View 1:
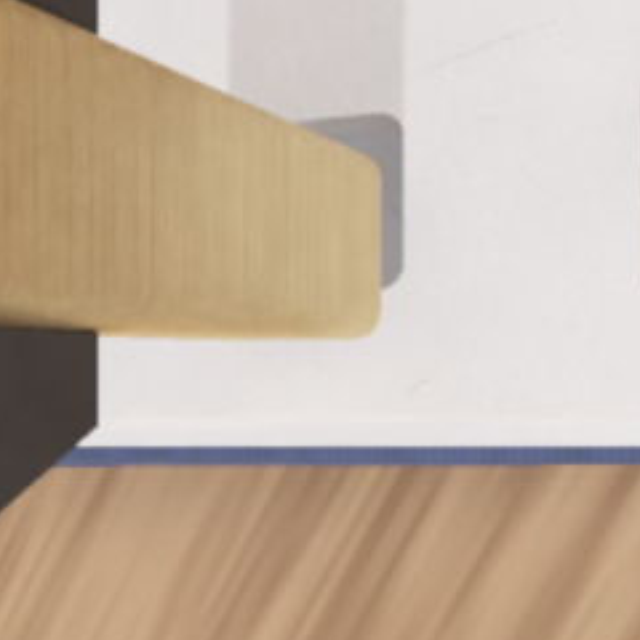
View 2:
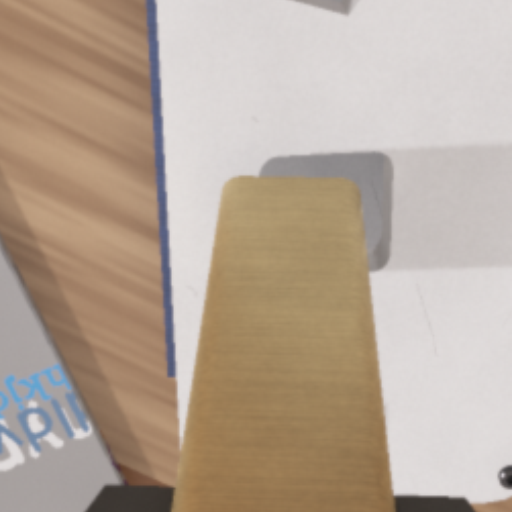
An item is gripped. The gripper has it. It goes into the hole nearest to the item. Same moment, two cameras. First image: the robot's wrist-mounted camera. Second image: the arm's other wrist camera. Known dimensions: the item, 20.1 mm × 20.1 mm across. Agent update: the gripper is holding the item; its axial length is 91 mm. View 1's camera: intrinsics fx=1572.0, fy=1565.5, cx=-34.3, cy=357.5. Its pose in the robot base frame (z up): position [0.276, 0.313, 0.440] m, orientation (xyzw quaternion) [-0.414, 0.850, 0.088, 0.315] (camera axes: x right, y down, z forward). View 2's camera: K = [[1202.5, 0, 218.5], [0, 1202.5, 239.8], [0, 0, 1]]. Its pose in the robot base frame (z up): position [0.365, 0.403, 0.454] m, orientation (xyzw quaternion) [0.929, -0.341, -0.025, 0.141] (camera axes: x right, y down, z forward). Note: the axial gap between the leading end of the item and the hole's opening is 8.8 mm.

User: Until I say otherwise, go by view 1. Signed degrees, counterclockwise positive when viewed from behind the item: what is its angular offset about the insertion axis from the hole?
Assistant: -2
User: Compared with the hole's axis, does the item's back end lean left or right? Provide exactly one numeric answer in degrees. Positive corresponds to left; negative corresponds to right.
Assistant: 0
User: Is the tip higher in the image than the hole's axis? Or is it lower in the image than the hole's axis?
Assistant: lower
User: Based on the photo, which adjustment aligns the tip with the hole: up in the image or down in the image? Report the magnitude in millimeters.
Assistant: 6.5 mm up
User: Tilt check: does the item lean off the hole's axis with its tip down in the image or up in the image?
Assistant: up
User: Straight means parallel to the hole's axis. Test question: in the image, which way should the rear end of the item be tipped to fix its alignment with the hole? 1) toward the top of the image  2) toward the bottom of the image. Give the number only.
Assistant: 1
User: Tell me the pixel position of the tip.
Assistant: [288, 248]
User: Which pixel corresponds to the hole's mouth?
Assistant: [314, 205]
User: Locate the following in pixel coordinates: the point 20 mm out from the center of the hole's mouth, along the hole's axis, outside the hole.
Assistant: [259, 166]
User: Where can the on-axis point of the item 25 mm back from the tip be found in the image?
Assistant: [209, 232]
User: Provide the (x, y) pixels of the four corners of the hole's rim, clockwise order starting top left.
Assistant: [229, 127], [404, 109], [404, 289], [227, 297]
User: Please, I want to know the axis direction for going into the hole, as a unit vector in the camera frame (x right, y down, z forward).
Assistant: [0.48, 0.12, 0.87]
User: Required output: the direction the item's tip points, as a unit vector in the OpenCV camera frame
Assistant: [0.48, 0.00, 0.88]
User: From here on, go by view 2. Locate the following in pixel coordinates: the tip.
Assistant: [289, 240]
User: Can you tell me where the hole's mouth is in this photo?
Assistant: [326, 215]
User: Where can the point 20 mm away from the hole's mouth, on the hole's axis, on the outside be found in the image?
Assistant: [345, 274]
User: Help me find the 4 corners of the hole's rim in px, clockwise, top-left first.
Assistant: [258, 157], [394, 150], [390, 271], [260, 278]
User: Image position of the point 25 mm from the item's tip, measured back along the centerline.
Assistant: [287, 324]
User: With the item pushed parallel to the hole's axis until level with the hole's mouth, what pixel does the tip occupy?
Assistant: [283, 215]
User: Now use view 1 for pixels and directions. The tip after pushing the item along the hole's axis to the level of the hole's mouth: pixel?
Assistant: [310, 262]
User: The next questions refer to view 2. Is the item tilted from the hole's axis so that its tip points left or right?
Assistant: right
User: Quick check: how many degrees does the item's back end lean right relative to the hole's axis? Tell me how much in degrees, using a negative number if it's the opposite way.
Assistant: -6
